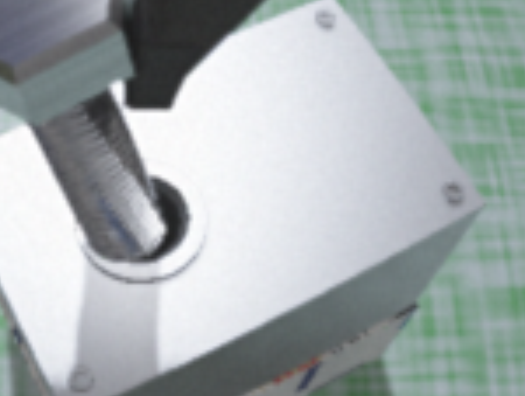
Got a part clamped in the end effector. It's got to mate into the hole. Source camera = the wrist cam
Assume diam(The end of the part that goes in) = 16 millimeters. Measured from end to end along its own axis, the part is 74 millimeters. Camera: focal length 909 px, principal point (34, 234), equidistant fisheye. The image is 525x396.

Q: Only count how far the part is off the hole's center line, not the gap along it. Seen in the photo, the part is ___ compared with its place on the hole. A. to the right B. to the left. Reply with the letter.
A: B

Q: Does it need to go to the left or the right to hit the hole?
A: right

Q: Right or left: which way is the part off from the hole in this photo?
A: It's off to the left.

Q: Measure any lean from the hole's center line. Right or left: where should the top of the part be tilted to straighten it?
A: right

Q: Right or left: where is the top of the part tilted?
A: left

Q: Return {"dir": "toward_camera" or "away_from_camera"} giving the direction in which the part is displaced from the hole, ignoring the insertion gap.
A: {"dir": "toward_camera"}

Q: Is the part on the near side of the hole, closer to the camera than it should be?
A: Yes

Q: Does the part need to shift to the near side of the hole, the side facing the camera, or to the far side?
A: far
